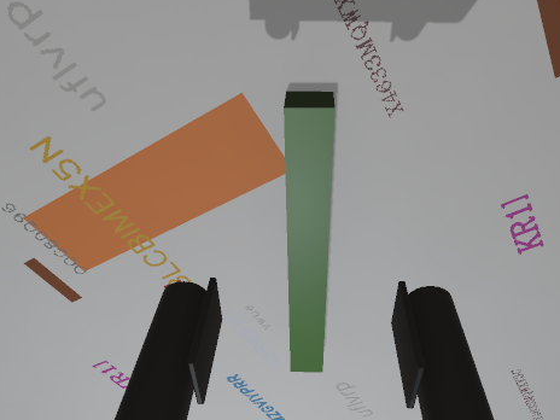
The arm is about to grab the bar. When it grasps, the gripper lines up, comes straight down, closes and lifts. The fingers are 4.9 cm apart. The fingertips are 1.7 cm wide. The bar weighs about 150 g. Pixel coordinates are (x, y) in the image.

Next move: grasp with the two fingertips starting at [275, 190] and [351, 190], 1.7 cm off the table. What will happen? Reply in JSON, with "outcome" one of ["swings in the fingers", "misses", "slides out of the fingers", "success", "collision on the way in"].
{"outcome": "success"}
